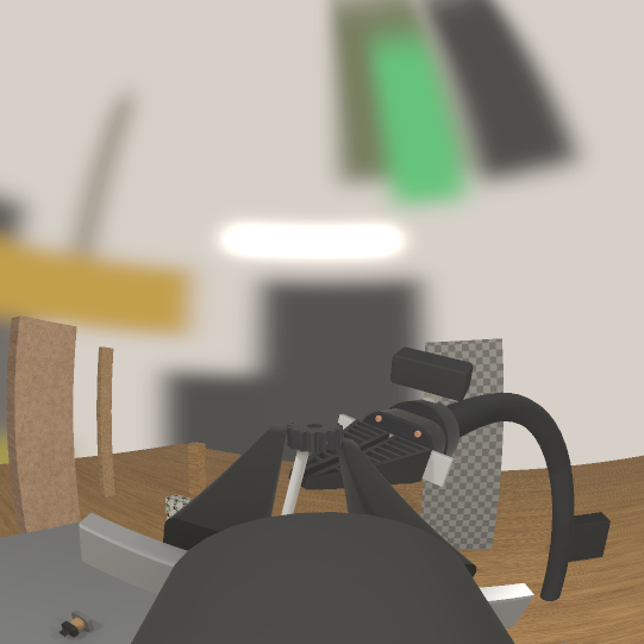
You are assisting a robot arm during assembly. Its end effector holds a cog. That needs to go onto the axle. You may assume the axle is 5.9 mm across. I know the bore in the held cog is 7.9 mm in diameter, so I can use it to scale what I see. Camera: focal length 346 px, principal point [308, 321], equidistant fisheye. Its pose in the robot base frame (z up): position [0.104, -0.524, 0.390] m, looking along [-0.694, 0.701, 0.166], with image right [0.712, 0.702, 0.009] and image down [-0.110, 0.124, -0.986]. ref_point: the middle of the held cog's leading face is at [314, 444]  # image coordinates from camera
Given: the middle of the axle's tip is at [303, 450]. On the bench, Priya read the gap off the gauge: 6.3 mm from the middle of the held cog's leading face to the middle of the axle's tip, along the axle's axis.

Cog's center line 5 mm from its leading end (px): [314, 434]
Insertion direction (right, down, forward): [-0.22, 0.97, 0.03]
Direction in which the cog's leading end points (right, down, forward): [-0.01, 1.00, -0.05]
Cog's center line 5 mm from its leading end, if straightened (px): [316, 434]
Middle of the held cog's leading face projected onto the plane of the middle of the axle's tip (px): [311, 455]
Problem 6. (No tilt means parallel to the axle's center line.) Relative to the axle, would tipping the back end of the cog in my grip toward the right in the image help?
Yes
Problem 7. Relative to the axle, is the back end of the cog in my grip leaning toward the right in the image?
No
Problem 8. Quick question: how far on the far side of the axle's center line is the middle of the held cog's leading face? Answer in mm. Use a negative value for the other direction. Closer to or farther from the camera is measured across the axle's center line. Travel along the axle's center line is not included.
-4
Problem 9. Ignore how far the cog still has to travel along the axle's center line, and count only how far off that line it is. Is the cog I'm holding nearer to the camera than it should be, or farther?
It's nearer than it should be.
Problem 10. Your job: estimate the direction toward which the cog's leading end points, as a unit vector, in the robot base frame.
[-0.08, 0.09, -0.99]
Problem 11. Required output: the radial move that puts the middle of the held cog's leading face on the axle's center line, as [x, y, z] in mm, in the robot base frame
[-5.5, 0.2, 1.7]
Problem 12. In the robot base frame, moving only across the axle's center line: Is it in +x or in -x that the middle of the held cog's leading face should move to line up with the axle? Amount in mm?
-x, 6 mm
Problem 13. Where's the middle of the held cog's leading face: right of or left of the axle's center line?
Right
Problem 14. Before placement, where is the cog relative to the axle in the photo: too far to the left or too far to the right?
It's too far to the right.
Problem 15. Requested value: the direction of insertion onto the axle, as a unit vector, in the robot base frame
[-0.29, -0.01, -0.96]
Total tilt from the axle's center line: 13 degrees
